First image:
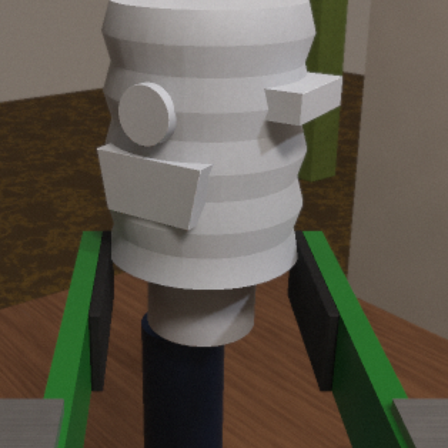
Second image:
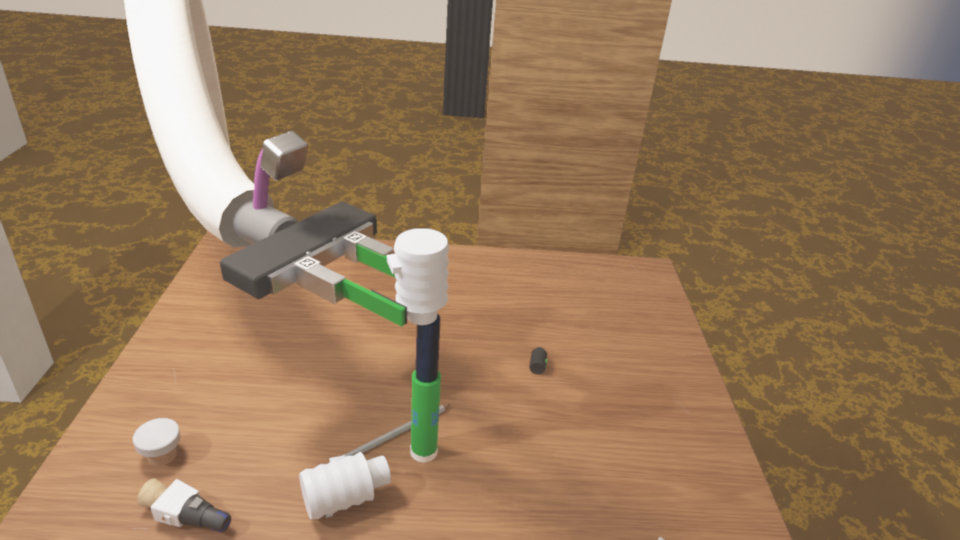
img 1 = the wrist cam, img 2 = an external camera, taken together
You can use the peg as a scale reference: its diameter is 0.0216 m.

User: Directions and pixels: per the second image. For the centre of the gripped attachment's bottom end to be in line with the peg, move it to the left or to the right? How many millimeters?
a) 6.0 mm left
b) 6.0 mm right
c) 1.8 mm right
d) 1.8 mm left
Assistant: b

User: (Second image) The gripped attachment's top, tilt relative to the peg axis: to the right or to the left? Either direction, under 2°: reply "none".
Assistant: none

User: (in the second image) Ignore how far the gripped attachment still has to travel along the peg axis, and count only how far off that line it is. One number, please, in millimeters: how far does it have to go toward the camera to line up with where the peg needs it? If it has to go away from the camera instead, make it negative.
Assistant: -0.7 mm

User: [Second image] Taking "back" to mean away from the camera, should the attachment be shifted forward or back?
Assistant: back

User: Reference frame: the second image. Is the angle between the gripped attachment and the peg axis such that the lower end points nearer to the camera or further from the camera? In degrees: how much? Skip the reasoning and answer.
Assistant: 0°
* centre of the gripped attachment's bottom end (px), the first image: (200, 319)
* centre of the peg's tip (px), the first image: (183, 321)
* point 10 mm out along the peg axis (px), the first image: (183, 286)
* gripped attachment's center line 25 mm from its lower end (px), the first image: (202, 227)
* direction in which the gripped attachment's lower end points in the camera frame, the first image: [0.00, 0.93, 0.37]
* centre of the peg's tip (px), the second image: (428, 318)
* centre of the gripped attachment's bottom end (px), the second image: (422, 316)
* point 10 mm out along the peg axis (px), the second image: (429, 309)
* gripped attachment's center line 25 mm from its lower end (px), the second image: (421, 293)
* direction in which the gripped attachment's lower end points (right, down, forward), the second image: [-0.04, 0.84, 0.55]
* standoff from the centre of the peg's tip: 2.9 mm
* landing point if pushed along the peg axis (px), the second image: (422, 318)
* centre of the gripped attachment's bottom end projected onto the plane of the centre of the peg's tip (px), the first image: (200, 329)

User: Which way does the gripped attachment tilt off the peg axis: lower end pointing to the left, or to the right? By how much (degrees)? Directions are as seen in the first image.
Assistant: 1° left
